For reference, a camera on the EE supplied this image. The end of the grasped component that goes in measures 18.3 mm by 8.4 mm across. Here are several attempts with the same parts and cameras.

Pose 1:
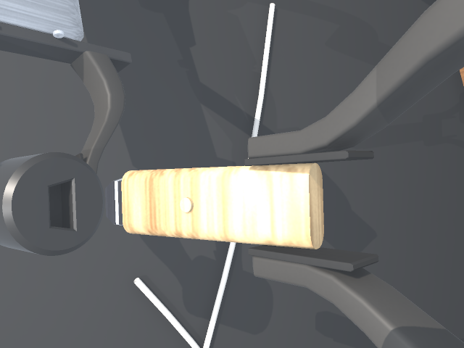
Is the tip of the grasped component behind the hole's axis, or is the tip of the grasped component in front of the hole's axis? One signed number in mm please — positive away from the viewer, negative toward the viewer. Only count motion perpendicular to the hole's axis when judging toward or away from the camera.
3
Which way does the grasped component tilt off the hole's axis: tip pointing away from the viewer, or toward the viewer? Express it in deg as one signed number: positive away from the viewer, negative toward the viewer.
-7
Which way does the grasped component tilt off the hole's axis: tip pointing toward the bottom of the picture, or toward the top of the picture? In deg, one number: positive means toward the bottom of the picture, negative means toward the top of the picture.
0
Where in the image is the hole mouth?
[62, 205]
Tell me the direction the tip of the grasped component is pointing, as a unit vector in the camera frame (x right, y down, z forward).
[-0.83, 0.02, 0.56]

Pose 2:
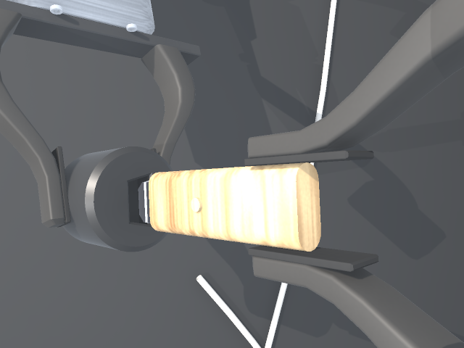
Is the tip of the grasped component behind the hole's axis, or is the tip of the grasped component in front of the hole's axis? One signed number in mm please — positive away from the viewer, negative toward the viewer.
0
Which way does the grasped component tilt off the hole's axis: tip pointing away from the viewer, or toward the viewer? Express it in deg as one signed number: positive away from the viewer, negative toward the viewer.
0
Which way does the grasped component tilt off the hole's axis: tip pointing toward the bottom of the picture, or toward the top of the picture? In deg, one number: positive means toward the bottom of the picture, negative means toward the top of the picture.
0
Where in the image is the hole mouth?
[140, 201]
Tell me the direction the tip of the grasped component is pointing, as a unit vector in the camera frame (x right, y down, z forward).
[-0.67, 0.03, 0.74]
